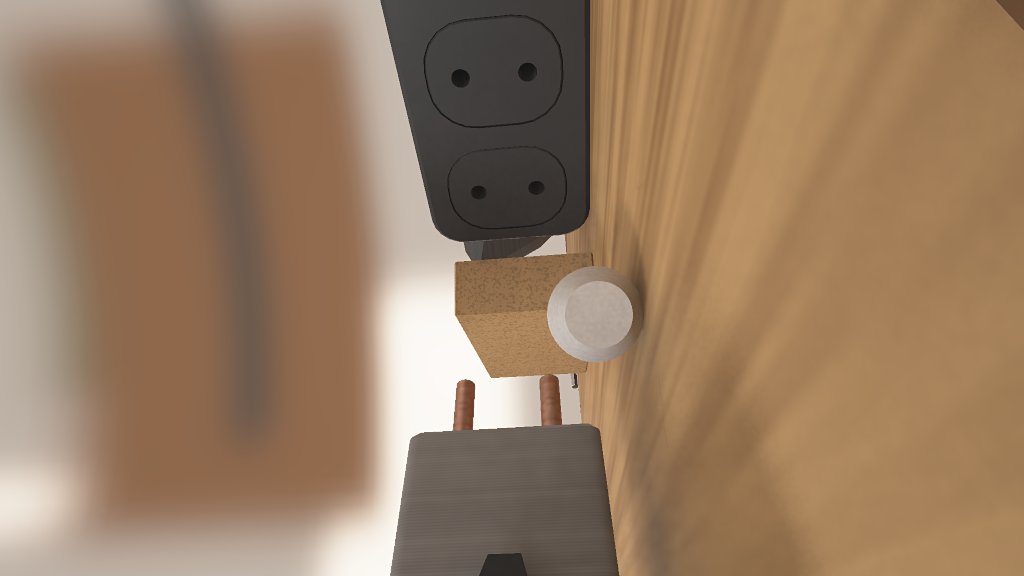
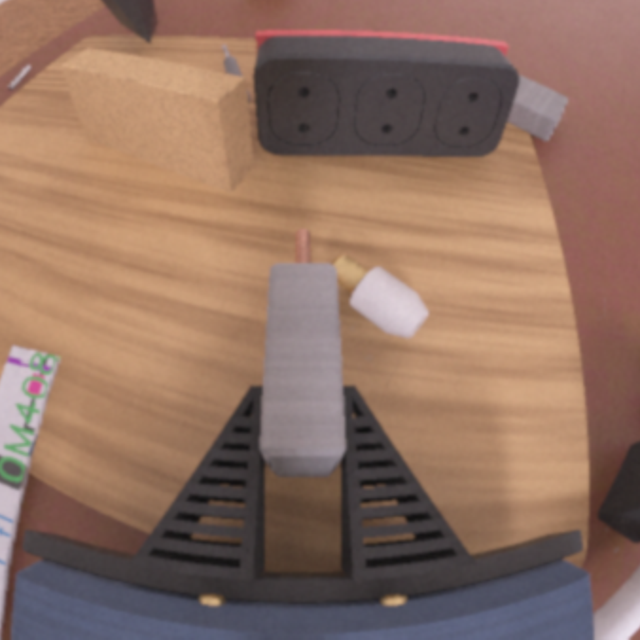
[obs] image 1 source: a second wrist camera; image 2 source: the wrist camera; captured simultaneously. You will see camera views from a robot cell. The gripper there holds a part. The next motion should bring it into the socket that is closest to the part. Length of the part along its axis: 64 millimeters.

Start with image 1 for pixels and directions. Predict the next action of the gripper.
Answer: It's lined up and straight, so push it straight in.
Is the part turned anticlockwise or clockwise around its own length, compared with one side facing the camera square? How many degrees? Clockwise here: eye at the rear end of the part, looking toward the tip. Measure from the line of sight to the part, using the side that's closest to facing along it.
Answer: 6 degrees anticlockwise
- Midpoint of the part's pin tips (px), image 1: (507, 381)
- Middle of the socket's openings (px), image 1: (507, 190)
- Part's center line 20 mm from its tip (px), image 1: (506, 460)
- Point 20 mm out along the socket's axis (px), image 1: (507, 227)
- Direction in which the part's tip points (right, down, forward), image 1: [0.00, -0.69, 0.73]
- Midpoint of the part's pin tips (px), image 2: (303, 252)
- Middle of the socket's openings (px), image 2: (303, 110)
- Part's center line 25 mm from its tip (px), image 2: (303, 324)
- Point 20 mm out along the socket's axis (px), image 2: (303, 137)
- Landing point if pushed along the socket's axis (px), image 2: (303, 111)
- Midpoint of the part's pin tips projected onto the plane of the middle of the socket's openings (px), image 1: (508, 190)
